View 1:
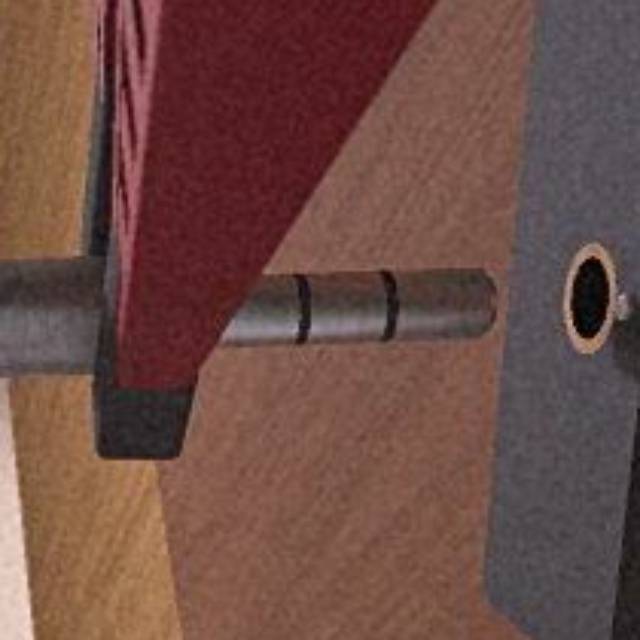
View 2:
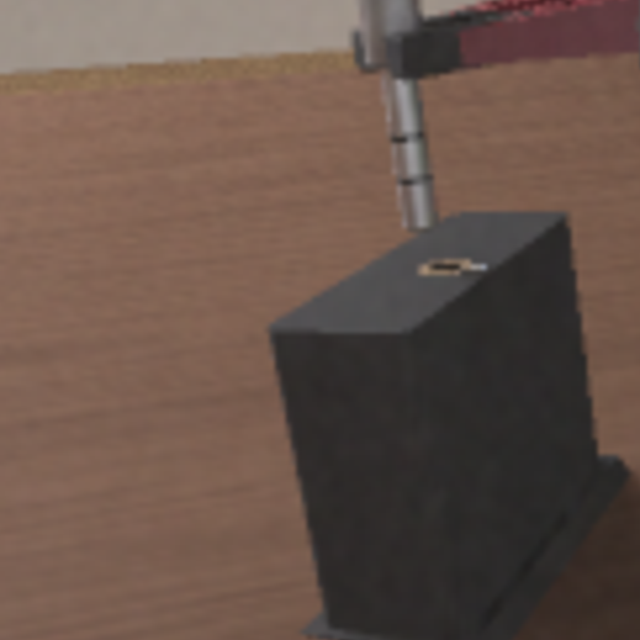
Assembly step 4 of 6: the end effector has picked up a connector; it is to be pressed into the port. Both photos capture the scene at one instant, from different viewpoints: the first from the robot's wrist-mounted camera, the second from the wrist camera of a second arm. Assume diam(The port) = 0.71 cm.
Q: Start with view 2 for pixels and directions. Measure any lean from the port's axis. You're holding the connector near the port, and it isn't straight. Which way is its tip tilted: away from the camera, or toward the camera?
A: away
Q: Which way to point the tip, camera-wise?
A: Toward the camera.
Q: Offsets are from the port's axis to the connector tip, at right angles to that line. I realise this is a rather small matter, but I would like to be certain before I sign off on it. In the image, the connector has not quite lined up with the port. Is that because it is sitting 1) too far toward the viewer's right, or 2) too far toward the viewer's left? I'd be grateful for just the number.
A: 2
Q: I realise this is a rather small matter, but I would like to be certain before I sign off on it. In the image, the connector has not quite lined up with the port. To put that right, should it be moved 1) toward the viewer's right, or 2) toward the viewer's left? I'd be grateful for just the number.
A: 1
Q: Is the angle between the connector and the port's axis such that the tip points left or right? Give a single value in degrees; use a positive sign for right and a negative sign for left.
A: -1
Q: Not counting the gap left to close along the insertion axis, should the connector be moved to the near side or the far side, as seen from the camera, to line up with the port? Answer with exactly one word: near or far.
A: near
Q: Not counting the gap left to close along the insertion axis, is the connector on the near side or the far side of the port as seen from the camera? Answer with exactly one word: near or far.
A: far
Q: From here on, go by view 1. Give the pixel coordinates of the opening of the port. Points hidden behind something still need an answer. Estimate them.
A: [589, 298]
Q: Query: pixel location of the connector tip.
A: [487, 303]
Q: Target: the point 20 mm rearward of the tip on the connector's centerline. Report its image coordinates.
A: [261, 310]
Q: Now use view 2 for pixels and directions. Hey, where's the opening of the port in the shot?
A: [445, 267]
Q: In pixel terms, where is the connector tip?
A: [421, 228]
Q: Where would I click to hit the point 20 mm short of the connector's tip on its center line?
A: [405, 117]
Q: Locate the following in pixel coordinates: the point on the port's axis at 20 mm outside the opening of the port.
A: [428, 157]
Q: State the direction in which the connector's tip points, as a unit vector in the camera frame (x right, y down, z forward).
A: [0.11, 0.94, 0.31]
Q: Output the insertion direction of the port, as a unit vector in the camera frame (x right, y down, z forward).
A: [0.13, 0.95, 0.28]
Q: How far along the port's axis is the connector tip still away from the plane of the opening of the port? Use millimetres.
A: 7.5 mm
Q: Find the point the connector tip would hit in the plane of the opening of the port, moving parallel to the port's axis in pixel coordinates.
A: [428, 268]
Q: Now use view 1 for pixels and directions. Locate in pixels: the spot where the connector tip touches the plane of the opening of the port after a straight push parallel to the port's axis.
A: [572, 303]
